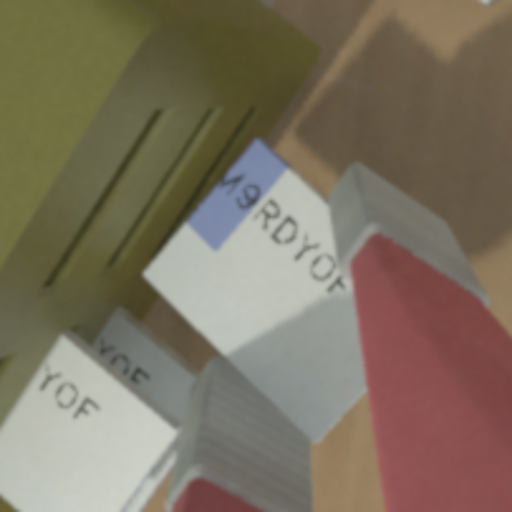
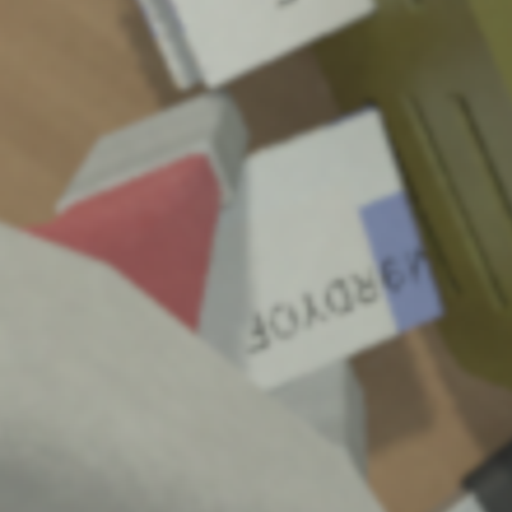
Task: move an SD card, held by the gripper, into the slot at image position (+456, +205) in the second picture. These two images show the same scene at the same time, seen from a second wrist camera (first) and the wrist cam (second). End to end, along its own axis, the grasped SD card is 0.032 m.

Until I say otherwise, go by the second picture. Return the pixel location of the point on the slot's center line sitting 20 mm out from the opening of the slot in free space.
[295, 291]
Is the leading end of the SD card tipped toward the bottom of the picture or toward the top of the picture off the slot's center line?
Down
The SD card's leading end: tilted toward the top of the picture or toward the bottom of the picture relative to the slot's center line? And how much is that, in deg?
5° down
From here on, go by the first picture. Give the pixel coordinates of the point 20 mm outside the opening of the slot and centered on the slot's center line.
[284, 293]
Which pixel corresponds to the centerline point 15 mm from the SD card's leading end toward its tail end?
[282, 285]
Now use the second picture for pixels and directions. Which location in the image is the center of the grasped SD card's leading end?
[406, 211]
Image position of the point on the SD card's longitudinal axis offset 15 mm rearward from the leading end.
[284, 261]
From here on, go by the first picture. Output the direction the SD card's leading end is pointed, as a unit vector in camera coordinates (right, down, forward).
[-0.73, -0.67, 0.11]
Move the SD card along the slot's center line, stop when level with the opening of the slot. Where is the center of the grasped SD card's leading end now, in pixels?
[182, 191]
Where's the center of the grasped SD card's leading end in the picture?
[201, 206]
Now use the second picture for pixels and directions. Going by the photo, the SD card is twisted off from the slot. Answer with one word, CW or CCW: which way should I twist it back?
CCW
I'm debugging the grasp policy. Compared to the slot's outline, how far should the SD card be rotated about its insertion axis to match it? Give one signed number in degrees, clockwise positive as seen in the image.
-4°
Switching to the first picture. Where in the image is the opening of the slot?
[160, 193]
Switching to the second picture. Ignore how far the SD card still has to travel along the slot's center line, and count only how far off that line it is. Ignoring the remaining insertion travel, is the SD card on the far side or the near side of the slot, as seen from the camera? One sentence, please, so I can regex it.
It is on the far side.
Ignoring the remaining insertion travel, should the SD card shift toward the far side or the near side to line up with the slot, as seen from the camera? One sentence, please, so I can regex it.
It should shift toward the near side.
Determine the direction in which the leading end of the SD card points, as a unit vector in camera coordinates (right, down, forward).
[0.89, -0.33, 0.31]
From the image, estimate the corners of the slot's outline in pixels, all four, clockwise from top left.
[405, 101], [414, 100], [508, 310], [497, 307]
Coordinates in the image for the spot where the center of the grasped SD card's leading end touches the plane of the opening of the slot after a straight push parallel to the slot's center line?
[431, 198]
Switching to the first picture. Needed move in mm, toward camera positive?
6.4 mm
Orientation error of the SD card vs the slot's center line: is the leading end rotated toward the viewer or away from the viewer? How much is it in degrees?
1° toward
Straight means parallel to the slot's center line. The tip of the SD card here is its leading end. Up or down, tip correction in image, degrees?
Down 5°
